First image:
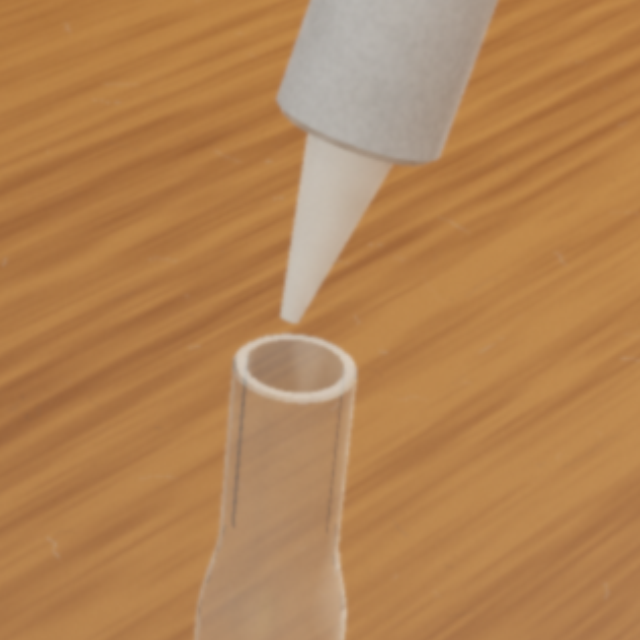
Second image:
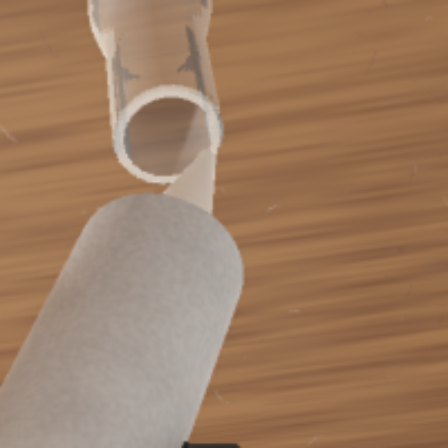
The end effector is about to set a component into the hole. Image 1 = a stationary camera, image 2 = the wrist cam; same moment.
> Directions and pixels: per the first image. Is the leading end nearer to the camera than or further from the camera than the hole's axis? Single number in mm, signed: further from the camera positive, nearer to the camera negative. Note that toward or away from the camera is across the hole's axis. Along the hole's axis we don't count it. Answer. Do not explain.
-5

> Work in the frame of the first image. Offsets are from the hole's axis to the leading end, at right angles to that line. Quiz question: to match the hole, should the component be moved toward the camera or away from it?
Away from it

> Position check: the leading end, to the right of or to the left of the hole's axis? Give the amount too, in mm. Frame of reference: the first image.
left, 1 mm

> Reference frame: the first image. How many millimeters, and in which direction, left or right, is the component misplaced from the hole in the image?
1 mm, left

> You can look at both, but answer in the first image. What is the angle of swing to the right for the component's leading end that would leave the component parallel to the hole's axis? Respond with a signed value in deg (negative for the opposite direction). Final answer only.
14

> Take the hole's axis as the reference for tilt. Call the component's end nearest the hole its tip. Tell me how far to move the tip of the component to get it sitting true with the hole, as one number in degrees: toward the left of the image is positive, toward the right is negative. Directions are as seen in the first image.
-14°

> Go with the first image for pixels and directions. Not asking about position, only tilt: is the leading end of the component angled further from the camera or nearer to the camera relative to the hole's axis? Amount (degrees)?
nearer, 13°

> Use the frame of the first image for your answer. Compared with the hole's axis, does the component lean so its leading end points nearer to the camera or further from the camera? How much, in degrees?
nearer, 13°

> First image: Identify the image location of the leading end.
(289, 318)

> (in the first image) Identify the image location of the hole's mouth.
(295, 365)

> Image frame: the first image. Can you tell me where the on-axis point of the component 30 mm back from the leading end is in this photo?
(378, 70)

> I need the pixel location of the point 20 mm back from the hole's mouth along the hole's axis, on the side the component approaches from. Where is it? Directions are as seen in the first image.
(309, 213)

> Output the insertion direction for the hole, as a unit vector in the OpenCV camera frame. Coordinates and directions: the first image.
[-0.10, 0.86, 0.49]

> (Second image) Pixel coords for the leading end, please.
(207, 157)

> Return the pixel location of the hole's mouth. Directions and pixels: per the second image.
(167, 137)

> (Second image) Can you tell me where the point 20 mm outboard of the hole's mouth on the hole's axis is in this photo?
(180, 228)

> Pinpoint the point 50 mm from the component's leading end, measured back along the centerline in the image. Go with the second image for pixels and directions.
(90, 424)

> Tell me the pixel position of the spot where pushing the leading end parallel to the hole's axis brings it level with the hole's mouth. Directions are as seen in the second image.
(200, 118)

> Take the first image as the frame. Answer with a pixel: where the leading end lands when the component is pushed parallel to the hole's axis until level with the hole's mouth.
(283, 386)

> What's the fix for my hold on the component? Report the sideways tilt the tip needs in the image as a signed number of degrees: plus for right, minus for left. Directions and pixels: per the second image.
-18°
